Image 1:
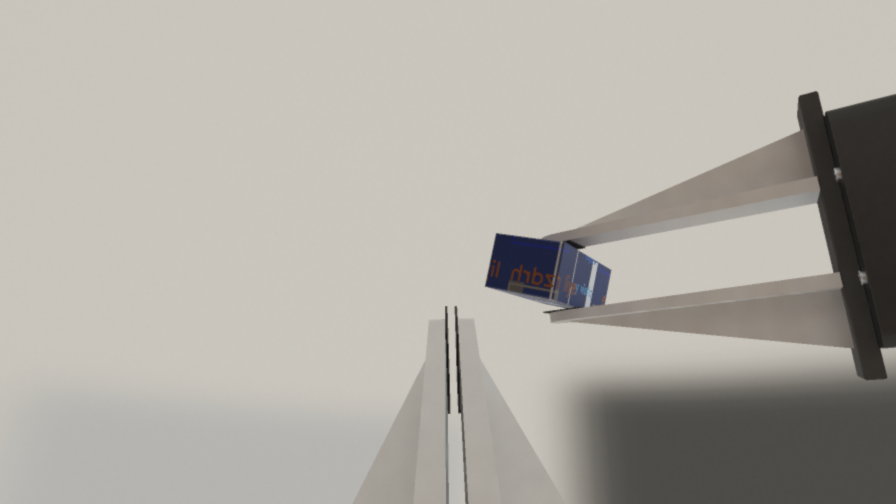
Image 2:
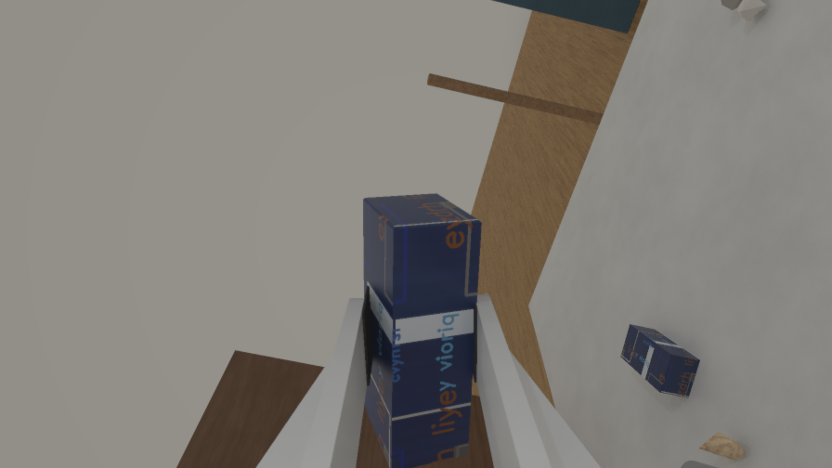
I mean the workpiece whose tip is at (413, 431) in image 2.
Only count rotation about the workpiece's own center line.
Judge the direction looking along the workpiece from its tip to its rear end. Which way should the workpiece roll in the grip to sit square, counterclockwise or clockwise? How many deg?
19° counterclockwise
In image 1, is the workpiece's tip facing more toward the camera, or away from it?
toward
